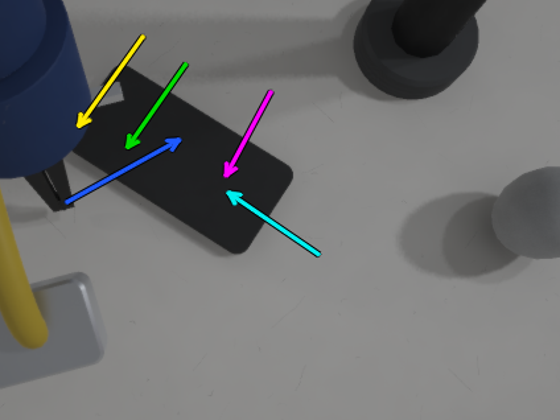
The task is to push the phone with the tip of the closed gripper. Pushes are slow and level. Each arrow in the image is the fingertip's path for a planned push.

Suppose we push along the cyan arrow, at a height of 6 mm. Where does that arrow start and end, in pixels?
From [318, 254] to [229, 193]

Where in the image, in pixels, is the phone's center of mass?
[179, 158]

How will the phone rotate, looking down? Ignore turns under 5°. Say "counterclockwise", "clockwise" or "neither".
neither
